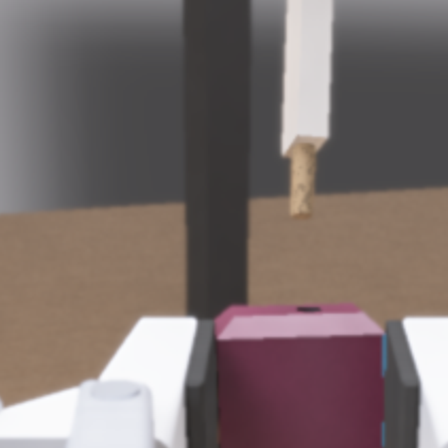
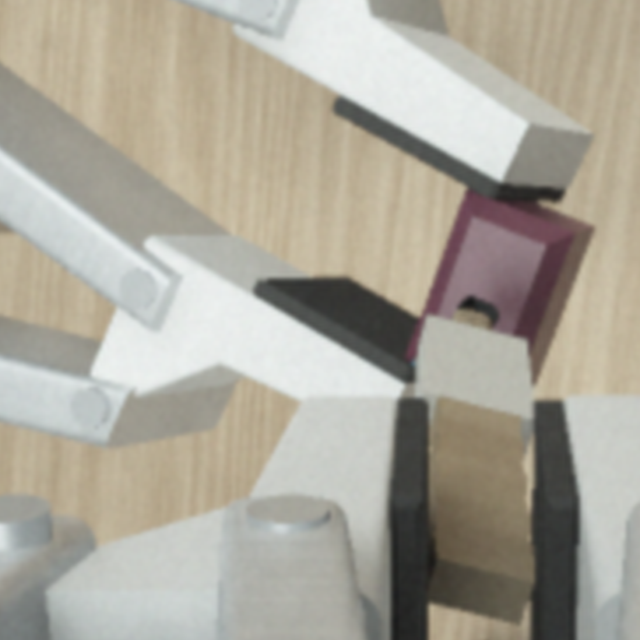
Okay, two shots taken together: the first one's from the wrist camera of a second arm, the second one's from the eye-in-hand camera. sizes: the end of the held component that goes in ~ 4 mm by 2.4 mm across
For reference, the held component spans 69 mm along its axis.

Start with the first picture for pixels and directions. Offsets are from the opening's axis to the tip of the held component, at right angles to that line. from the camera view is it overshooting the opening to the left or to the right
to the left
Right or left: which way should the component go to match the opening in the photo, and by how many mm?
Right, 0.7 mm
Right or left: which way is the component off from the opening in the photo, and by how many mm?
Left, 0.7 mm
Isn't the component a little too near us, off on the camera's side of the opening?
No
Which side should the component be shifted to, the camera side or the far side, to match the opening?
The camera side, 1.5 mm.
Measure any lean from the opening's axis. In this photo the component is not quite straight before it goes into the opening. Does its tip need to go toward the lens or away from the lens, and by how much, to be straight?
Away from the lens, 16°
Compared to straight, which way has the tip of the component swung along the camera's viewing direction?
Toward the camera
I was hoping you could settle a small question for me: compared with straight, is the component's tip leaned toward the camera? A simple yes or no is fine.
Yes
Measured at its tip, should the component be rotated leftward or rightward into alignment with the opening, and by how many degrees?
Rightward, 3°
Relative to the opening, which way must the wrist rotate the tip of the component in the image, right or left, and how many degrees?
Right, 3 degrees
